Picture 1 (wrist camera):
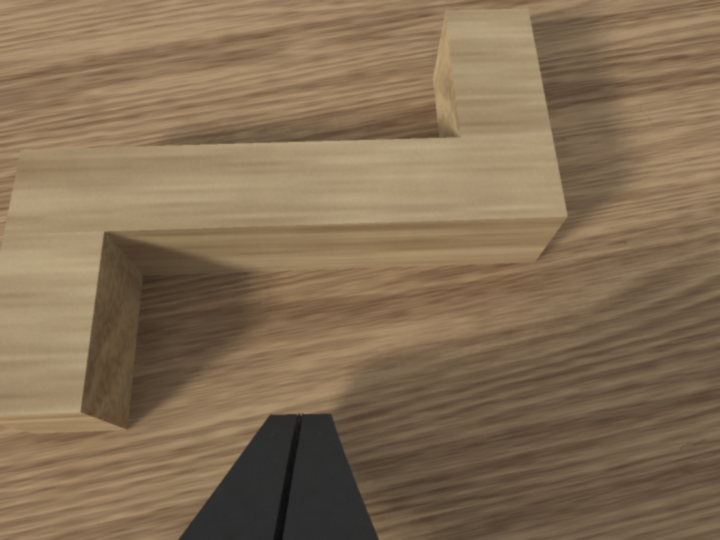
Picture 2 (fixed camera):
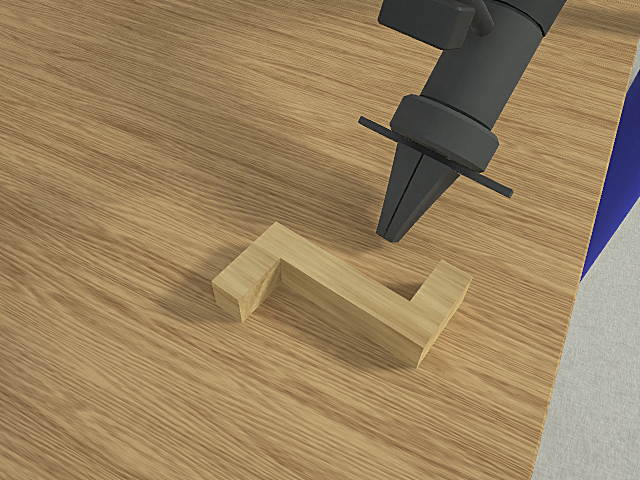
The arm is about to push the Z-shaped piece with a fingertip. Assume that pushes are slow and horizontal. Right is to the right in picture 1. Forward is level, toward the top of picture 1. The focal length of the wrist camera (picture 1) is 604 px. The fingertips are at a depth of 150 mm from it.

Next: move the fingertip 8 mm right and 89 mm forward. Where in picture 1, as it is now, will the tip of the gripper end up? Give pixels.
(339, 137)

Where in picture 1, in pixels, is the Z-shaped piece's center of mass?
(294, 209)

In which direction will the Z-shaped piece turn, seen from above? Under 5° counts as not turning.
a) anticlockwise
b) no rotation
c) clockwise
a
